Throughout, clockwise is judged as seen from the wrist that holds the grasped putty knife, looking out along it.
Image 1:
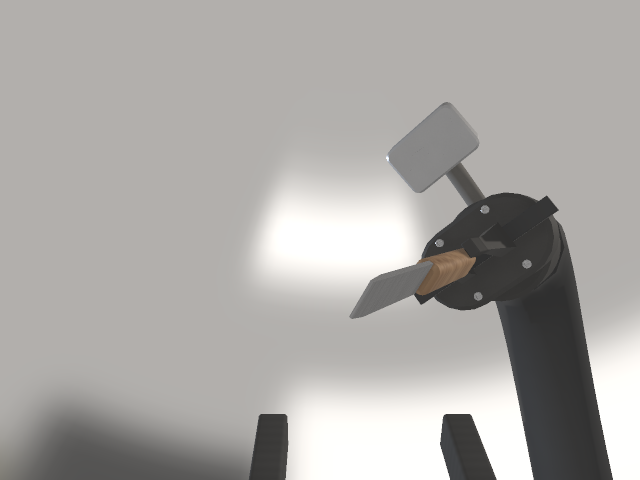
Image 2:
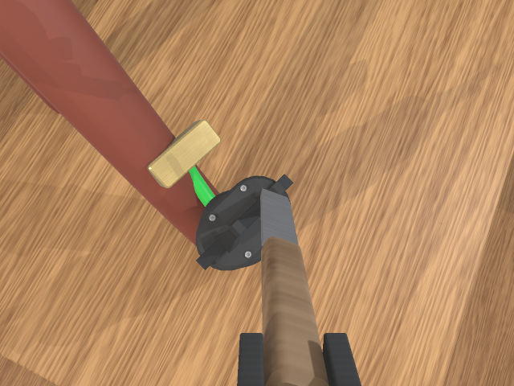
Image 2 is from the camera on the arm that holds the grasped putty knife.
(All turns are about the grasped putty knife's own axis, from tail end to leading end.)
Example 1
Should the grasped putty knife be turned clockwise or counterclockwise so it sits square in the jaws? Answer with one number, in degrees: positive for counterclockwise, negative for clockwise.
+21
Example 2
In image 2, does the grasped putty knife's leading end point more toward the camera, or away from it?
Away
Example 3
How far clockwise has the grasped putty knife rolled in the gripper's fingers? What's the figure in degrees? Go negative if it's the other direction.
+21
